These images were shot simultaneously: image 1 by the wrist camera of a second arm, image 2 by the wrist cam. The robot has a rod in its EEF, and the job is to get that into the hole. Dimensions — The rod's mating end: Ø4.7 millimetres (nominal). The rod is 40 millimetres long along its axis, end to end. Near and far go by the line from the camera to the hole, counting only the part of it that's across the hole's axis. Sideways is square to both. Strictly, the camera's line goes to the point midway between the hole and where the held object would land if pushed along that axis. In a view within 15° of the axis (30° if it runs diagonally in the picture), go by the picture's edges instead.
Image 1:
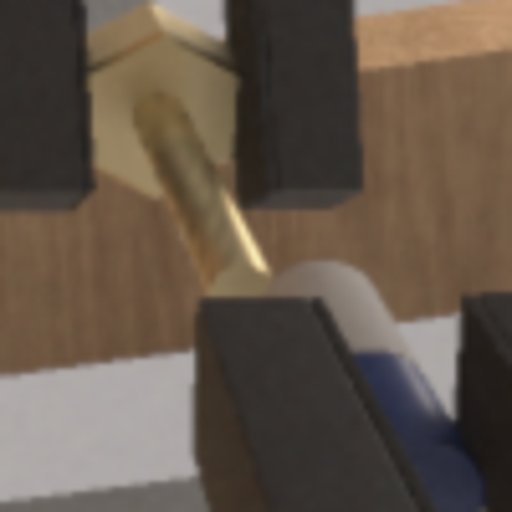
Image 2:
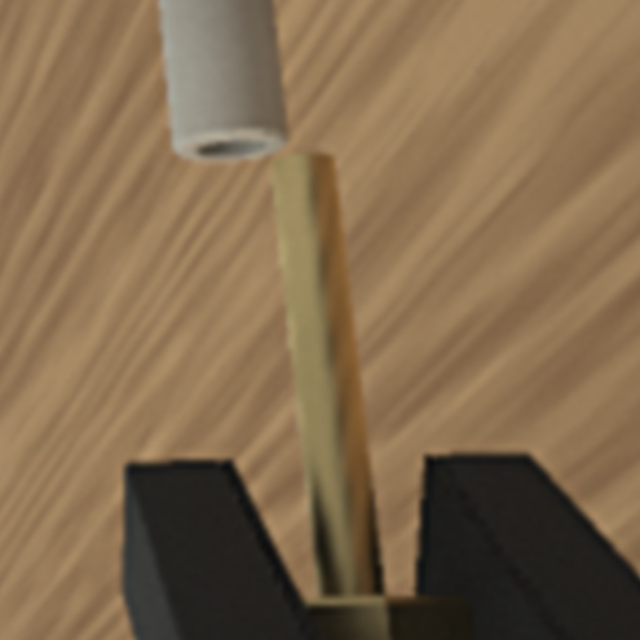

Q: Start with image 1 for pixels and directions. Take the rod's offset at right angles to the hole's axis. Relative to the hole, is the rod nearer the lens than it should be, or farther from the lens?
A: Nearer
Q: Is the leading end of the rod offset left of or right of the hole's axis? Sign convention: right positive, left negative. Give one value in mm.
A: -4.1
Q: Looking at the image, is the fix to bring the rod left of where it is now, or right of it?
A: The fix is to bring it right.
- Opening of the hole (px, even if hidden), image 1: [316, 311]
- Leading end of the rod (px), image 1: [242, 293]
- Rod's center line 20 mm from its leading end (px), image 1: [187, 177]
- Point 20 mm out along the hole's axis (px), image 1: [254, 192]
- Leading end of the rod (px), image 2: [302, 160]
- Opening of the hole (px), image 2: [231, 148]
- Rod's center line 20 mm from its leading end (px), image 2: [332, 427]
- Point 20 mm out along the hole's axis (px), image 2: [258, 411]
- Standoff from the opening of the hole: 1.3 mm
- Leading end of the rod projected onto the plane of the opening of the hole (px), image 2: [300, 143]
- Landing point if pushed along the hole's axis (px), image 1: [246, 302]
